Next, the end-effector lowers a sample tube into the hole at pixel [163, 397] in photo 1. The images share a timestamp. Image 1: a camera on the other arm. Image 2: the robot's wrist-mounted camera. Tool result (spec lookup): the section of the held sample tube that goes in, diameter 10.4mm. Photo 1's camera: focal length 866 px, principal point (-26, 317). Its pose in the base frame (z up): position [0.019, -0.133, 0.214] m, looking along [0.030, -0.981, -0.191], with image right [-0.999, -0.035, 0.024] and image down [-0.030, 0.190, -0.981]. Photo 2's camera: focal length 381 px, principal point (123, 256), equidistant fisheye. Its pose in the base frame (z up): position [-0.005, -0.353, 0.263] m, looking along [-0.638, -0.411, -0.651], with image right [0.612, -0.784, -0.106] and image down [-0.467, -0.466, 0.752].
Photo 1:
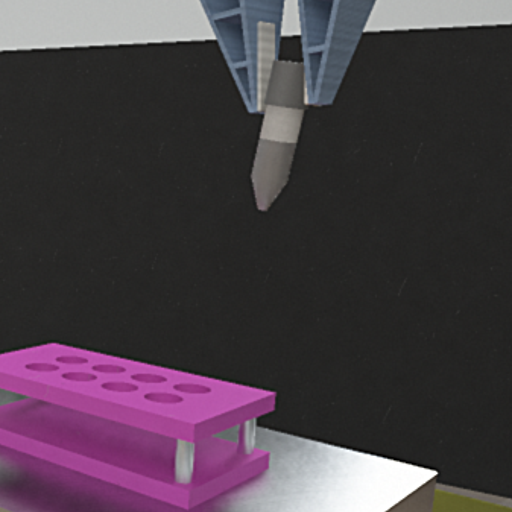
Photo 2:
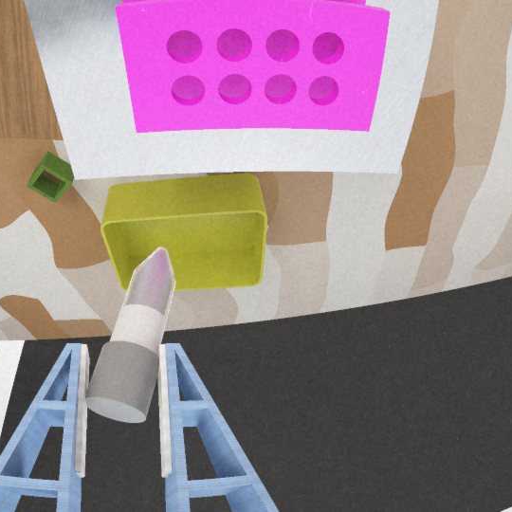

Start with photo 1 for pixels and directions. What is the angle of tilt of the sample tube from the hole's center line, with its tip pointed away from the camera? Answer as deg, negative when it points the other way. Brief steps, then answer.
If it were straight, the sample tube would be seen about 87° from end-on
It's seen about 81° from end-on
Its tail end leans 87 - 81 = 6° towards the camera, so its tip points away from the camera
=> 6

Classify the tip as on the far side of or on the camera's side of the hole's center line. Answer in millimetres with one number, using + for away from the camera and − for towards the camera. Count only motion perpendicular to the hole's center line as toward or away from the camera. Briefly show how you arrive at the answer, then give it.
Photo 1: tip at (262, 209), hole at (163, 397)
Photo 2: tip at (162, 250), hole at (184, 47)
Let g be the gap along the axis, d the offset away from photo 1's camera, and s the offset to the right in photo 1
s ≈ 24.1 mm
In photo 1 it looks 59.1 mm out along the axis: 0.96 g + 0.27 d - 0.01 s = 59.1
In photo 2 it looks 48.5 mm out along the axis: 0.3 g + 0.84 d + 0.45 s = 48.5
Solving: g = 54.7 mm, d = 25.3 mm
=> 25.3

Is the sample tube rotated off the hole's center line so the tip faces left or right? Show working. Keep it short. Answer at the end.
Tip at (262, 209)
30 mm back along its center line: (285, 108)
If it were straight, that would be at (271, 107)
The difference has a component of 13.7 px right
At about 3.59 px/mm, that's 13.7 / 3.59 = 3.8 mm
Its tail end leans asin(3.8 / 30) = 7° that way, so its tip points left
=> Left

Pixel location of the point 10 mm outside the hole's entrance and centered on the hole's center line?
(165, 364)

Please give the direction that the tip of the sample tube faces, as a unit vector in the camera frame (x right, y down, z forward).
[-0.12, 0.94, 0.32]

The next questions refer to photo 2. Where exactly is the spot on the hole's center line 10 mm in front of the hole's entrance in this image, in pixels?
(185, 56)

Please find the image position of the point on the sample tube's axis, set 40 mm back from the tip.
(118, 397)

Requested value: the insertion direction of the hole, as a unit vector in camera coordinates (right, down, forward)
[0.11, -0.75, 0.65]

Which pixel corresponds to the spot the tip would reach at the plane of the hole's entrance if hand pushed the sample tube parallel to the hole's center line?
(167, 137)

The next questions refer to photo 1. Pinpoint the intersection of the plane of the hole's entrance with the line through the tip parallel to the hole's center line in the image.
(247, 384)
